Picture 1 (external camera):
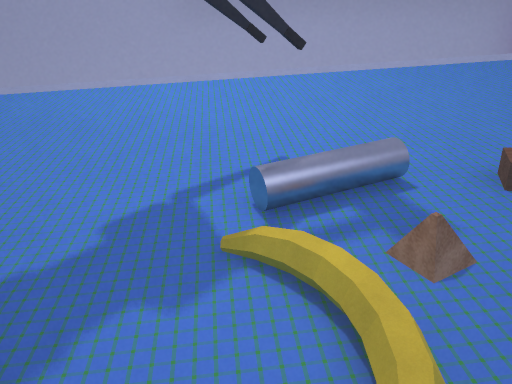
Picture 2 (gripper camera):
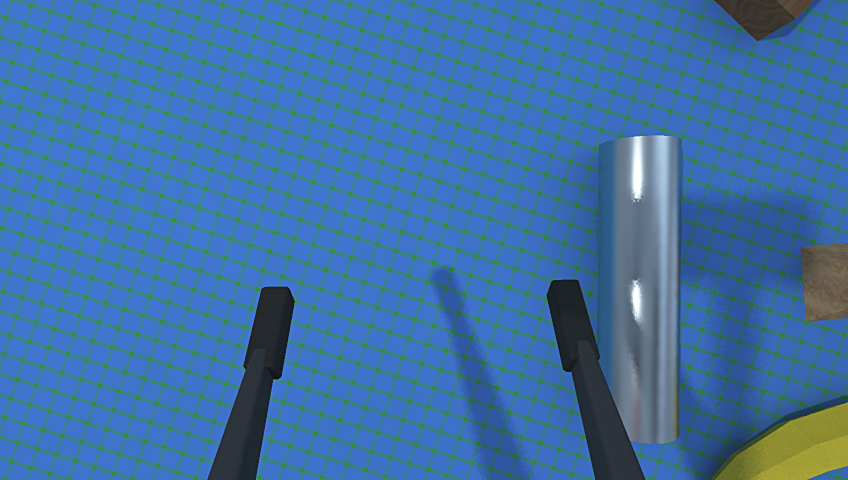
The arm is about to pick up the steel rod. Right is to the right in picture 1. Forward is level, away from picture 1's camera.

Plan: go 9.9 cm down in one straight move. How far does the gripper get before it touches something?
All the way
